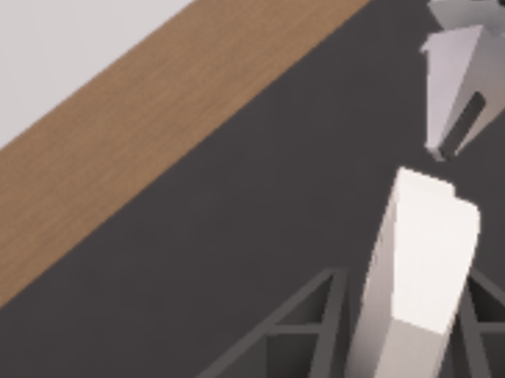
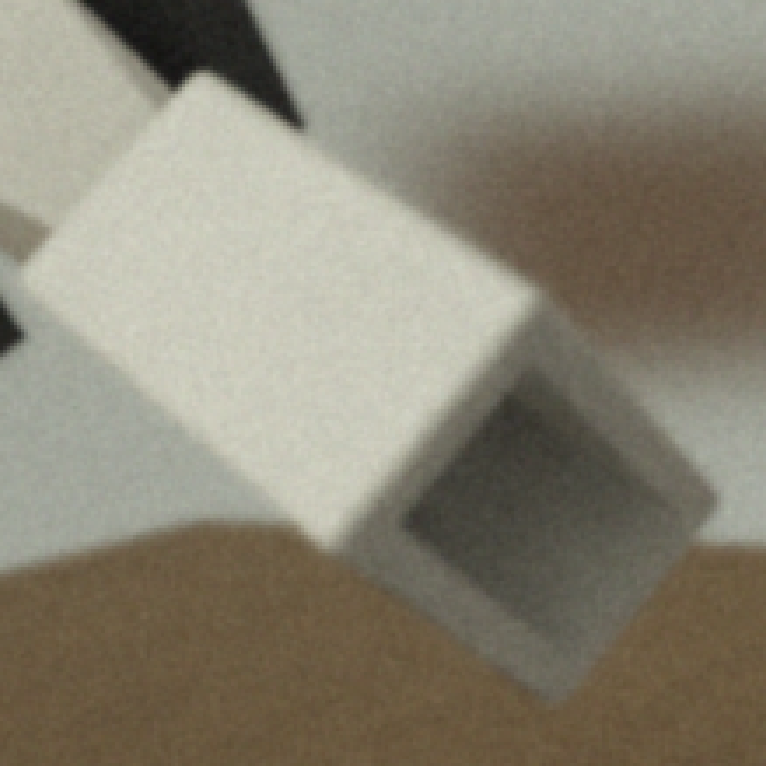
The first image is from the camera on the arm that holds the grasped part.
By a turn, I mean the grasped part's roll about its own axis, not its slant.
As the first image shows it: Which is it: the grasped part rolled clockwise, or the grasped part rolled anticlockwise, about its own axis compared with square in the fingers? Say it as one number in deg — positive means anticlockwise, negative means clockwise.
-18
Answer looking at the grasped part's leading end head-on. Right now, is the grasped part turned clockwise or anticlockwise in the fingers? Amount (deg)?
18° anticlockwise
